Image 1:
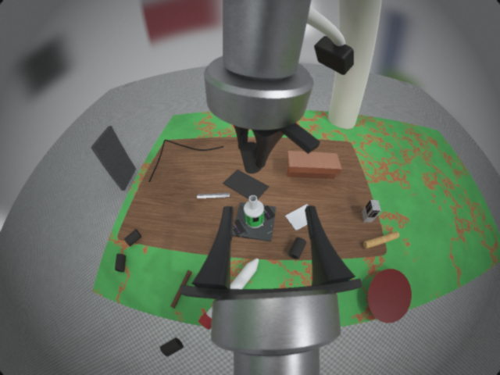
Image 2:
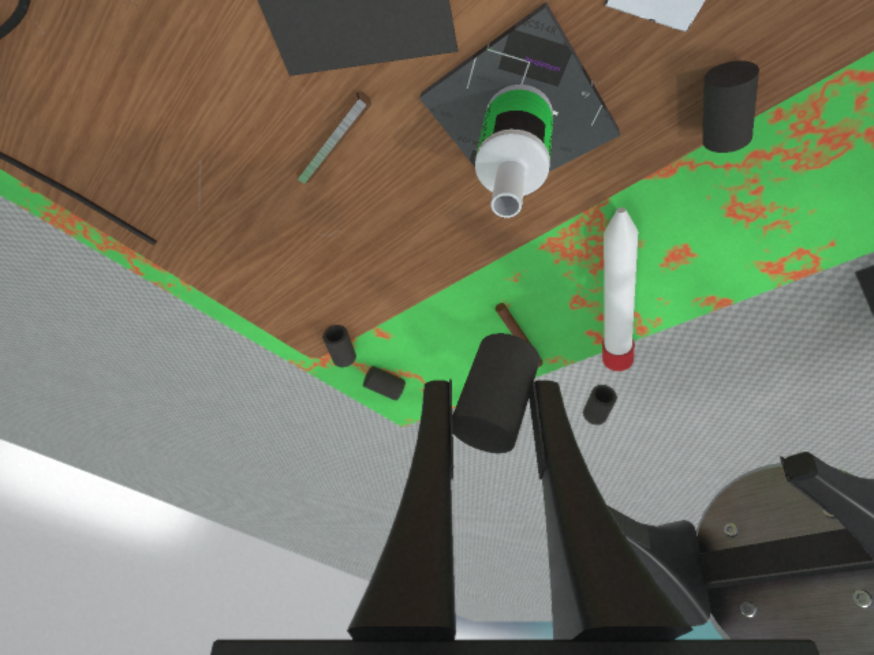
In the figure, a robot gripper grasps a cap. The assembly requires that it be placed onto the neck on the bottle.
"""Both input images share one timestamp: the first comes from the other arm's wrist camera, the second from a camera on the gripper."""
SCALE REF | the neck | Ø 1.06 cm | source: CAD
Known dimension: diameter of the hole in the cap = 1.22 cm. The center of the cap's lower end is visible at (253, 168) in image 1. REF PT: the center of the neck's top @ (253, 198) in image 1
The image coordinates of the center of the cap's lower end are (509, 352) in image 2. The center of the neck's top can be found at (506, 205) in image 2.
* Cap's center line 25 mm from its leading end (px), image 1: (248, 147)
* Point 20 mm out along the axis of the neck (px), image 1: (252, 188)
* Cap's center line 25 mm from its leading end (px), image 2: (483, 429)
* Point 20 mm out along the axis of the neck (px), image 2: (500, 245)
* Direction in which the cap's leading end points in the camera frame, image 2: [0.34, -0.75, 0.57]
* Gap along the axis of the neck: 60.6 mm
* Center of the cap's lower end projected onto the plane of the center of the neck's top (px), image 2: (525, 211)
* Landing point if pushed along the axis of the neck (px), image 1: (255, 202)

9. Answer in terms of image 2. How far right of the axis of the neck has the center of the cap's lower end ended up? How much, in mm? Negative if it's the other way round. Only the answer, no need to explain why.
+6.7

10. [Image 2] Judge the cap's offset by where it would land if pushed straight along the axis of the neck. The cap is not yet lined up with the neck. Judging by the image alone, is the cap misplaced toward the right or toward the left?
Toward the right

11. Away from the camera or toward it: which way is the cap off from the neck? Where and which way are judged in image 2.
away

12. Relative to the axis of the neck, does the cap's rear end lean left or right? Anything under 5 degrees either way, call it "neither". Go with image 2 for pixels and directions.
Left

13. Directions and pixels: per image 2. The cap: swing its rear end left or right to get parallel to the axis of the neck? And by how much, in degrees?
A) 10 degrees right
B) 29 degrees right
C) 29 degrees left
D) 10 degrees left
A

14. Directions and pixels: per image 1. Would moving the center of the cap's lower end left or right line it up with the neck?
Left

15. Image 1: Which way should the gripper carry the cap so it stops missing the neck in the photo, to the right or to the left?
It should carry it to the left.
